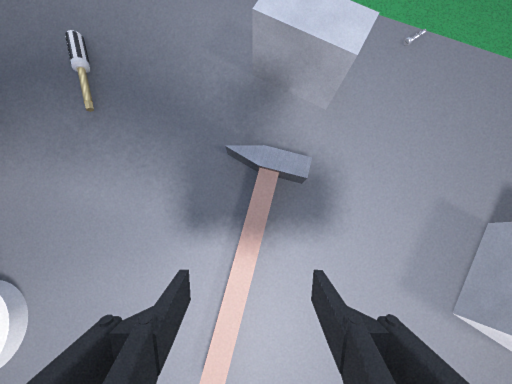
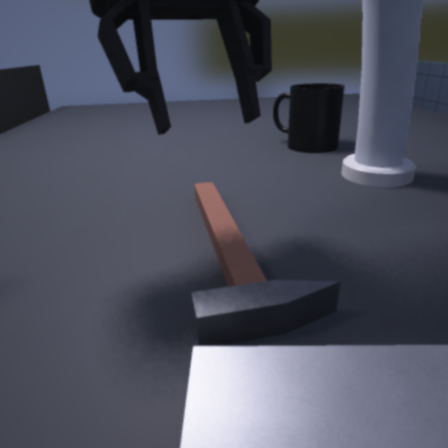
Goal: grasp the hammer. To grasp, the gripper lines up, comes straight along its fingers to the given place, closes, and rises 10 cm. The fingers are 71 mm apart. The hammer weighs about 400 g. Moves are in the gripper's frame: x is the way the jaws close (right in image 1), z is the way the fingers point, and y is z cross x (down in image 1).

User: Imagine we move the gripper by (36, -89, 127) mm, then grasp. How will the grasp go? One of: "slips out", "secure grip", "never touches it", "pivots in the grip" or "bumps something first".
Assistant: never touches it

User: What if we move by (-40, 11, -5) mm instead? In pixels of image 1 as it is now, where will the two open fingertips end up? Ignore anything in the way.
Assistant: (117, 308) and (243, 308)

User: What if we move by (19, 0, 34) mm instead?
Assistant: (229, 254) and (324, 255)

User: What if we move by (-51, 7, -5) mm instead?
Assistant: (96, 301) and (223, 301)
